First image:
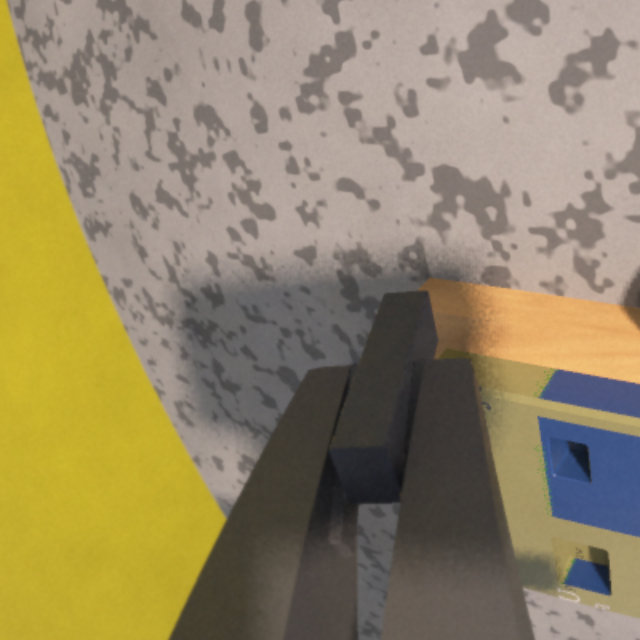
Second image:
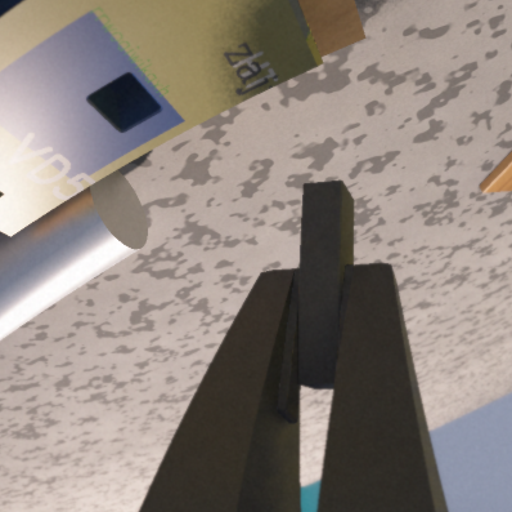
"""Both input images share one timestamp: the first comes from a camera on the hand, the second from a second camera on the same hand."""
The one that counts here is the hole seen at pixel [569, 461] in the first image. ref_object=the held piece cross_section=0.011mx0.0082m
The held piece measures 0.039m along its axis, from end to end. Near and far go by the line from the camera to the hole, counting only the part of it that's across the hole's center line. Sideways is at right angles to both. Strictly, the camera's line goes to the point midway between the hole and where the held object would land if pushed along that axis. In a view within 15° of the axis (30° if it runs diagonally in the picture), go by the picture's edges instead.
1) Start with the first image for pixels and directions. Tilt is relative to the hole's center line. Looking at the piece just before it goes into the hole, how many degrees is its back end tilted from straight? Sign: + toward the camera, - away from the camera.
+13°
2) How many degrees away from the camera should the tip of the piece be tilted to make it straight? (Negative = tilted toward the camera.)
-13°
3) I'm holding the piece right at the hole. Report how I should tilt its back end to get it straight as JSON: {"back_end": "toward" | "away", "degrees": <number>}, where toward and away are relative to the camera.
{"back_end": "away", "degrees": 13}
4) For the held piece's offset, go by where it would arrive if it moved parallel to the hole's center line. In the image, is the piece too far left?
Yes
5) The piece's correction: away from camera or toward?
Away from the camera.
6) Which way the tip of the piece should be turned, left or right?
It should be turned to the right.
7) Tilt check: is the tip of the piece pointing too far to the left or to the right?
left
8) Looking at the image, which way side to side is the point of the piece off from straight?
Left
